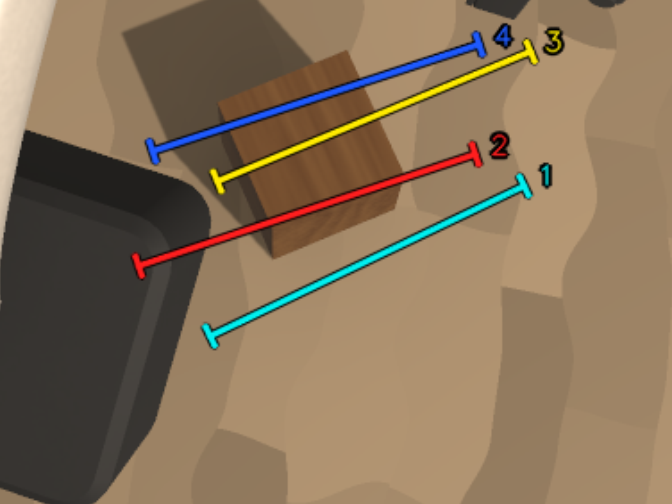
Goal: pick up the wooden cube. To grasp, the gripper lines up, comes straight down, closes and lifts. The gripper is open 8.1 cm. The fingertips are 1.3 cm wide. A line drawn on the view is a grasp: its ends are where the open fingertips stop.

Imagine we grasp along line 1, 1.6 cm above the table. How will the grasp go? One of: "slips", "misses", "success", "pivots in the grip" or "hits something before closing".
misses
